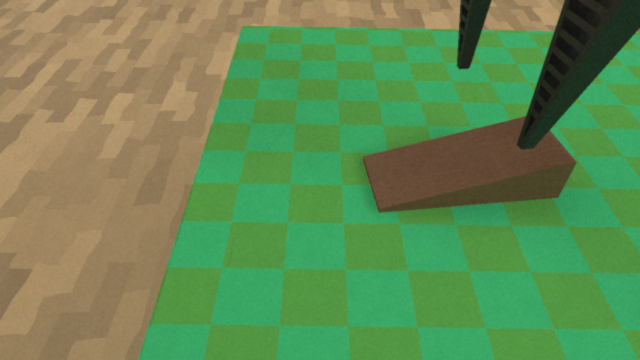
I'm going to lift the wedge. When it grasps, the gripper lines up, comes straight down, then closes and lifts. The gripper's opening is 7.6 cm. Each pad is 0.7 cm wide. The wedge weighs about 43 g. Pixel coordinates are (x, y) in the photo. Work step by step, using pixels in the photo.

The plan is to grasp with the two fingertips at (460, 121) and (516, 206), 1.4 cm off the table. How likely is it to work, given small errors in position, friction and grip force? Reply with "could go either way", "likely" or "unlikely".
Way in: clear.
The fingers overlap it by 0.5 cm from their tips.
Width at the pads: 4.4 cm
Once gripped, the pads press on it head-on.
Weight: about 43 g
Center of mass: (482, 164), 0.1 cm horizontally from the middle of where it's gripped
The pads can hold that.
Answer: likely
